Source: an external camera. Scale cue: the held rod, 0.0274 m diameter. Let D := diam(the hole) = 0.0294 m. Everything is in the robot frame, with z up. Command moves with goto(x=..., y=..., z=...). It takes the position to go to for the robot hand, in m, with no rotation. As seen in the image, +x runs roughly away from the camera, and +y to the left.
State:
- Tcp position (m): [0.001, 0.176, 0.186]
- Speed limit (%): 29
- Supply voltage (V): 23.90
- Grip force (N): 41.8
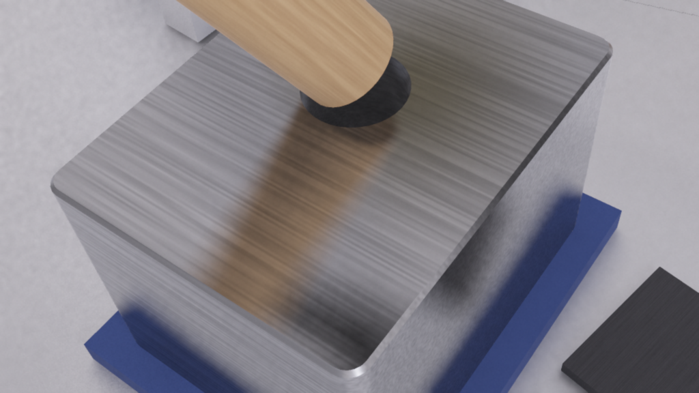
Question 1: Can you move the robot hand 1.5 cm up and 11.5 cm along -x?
goto(x=-0.114, y=0.176, z=0.201)
